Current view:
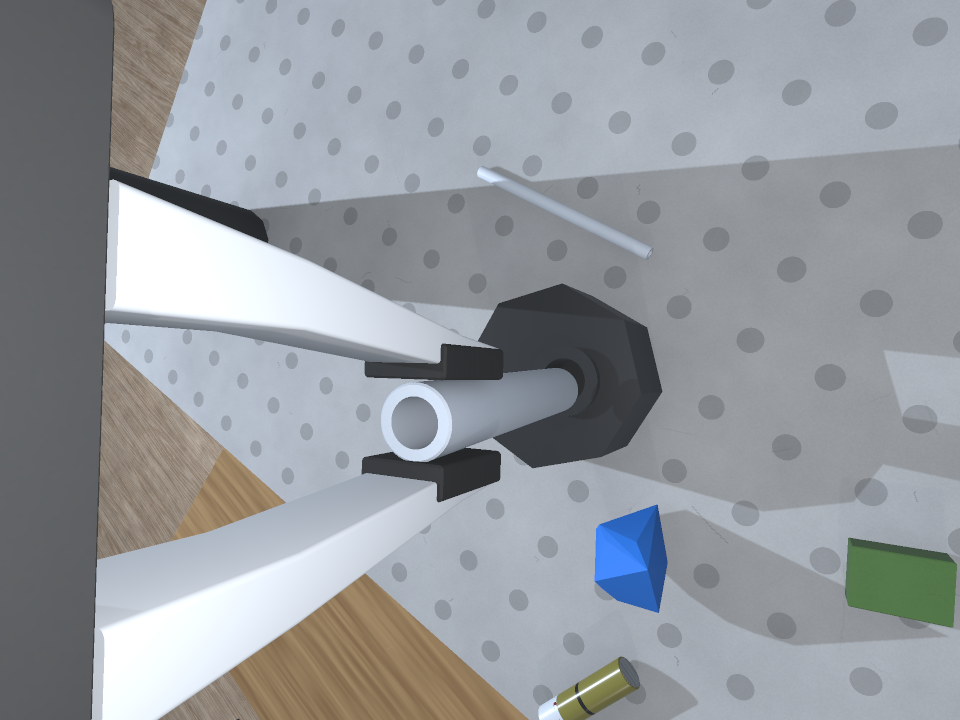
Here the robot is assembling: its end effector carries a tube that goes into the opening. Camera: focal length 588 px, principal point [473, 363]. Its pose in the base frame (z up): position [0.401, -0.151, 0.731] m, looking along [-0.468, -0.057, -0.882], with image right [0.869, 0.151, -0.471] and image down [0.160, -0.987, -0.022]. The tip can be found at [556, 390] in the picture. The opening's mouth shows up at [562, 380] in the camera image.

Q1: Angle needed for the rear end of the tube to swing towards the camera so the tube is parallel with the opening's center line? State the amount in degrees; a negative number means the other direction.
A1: -5
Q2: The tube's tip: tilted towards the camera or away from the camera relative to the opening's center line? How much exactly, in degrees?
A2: Away, 5°
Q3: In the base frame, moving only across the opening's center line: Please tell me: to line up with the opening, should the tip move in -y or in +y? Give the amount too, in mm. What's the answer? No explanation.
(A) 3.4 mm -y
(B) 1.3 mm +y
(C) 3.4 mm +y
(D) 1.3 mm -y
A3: C
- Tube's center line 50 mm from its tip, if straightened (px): [501, 392]
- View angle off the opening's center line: 20°
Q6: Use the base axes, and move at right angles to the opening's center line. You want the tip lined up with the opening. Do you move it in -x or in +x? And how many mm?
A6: -x, 1.1 mm
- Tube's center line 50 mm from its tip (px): [513, 399]
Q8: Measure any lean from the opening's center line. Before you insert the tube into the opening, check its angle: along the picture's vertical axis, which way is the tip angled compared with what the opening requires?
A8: Up
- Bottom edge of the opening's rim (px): [563, 403]
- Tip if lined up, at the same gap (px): [555, 380]
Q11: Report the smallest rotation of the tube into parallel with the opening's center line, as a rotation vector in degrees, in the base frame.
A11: [-2, -5, 0]
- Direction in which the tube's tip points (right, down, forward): [0.39, -0.02, 0.92]
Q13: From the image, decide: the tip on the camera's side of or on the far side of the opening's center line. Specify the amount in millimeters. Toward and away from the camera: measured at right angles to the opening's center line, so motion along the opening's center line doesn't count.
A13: Camera's side, 0.3 mm
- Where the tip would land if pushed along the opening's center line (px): [564, 389]
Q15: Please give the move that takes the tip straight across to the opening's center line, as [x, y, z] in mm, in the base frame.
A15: [-1.1, 3.4, 0.0]
